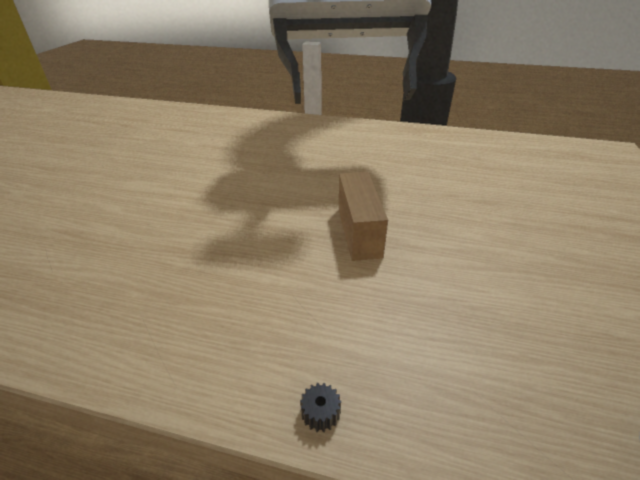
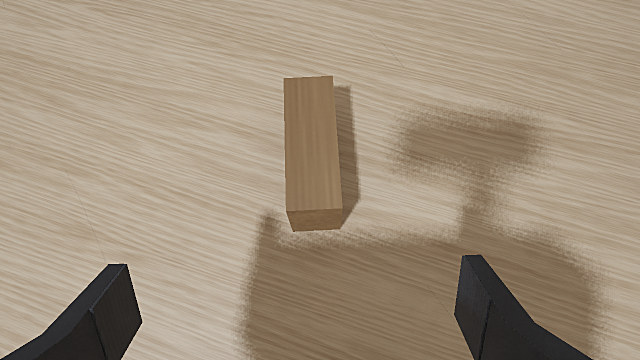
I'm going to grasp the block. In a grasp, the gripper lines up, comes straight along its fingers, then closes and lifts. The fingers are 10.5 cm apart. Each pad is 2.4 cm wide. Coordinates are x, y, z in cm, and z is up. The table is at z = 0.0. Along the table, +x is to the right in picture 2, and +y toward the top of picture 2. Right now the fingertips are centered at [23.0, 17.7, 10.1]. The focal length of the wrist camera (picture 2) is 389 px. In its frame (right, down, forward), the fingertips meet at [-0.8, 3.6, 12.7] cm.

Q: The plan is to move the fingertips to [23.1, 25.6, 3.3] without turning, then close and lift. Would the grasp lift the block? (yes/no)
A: yes

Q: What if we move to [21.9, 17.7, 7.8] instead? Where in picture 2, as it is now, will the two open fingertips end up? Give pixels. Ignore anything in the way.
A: [135, 300] and [409, 293]

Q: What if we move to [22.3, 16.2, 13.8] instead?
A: [18, 344] and [485, 334]

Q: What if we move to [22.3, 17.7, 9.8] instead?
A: [120, 294] and [435, 287]

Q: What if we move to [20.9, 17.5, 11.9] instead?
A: [32, 293] and [404, 284]

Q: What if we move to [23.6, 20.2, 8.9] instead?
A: [177, 226] and [454, 219]
